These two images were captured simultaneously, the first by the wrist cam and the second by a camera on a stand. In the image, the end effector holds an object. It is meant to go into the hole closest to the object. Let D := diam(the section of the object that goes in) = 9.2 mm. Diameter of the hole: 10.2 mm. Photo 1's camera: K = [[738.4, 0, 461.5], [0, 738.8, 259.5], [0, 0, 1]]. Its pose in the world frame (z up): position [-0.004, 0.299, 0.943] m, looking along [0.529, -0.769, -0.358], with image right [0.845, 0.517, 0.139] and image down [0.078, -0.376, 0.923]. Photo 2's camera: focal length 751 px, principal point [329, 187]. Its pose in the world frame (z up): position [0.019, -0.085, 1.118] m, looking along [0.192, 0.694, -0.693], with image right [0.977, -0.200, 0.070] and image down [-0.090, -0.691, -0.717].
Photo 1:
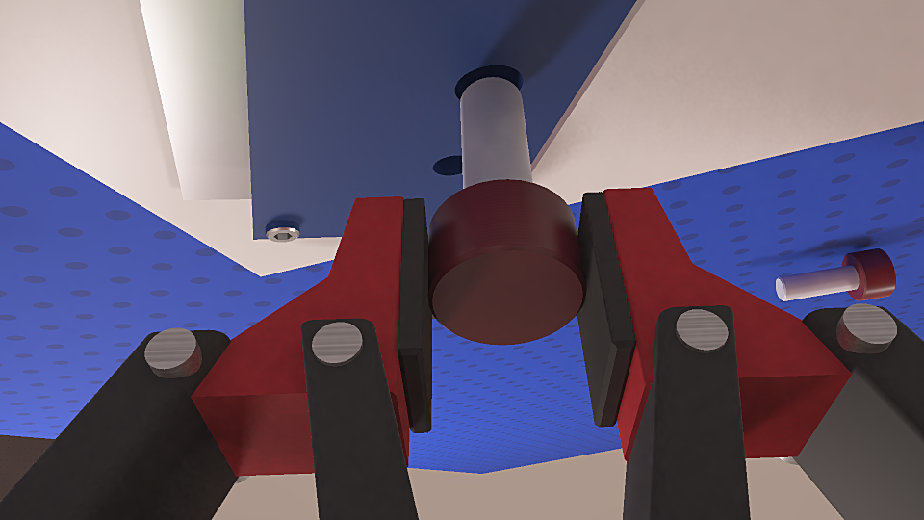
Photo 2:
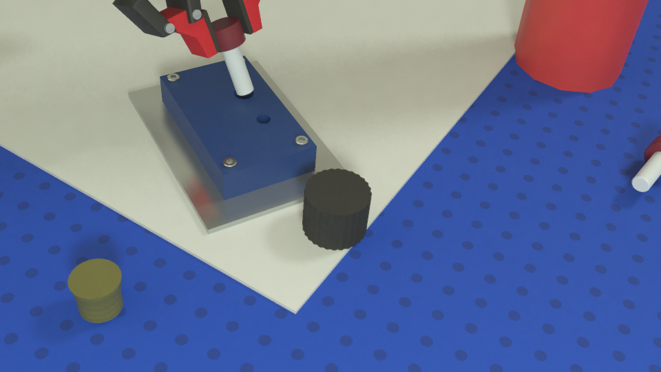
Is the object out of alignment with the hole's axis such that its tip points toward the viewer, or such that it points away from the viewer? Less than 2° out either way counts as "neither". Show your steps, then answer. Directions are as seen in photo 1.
If it were straight, the object would be seen about 57° from end-on
It's seen about 36° from end-on
Its tail end leans 57 - 36 = 21° toward the viewer, so its tip points away from the viewer
So: away
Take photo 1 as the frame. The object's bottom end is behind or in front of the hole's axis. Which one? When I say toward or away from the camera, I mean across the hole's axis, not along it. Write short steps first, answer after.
Photo 1: tip at [491, 101], hole at [488, 86]
Photo 2: tip at [245, 91], hole at [243, 93]
Let g be the gap along the axis, d the offset away from photo 1's camera, and s the offset to the right in photo 1
s ≈ -0.1 mm
In photo 1 it looks 2.1 mm out along the axis: 0.83 g + 0.55 d = 2.1
In photo 2 it looks 0.7 mm out along the axis: 0.8 g - 0.42 d + 0.43 s = 0.7
Solving: g = 1.6 mm, d = 1.3 mm
So: behind
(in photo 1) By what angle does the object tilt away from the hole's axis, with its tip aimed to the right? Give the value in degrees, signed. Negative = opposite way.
+3
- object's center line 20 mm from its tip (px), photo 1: [498, 194]
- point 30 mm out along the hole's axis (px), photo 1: [523, 277]
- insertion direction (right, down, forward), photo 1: [-0.14, -0.92, 0.36]
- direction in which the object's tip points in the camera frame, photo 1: [-0.02, -0.74, 0.67]
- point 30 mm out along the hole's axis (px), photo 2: [243, 43]
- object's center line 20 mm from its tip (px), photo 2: [233, 56]
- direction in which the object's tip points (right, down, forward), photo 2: [0.25, 0.81, 0.53]
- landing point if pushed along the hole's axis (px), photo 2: [245, 94]
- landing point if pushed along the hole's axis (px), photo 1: [489, 92]
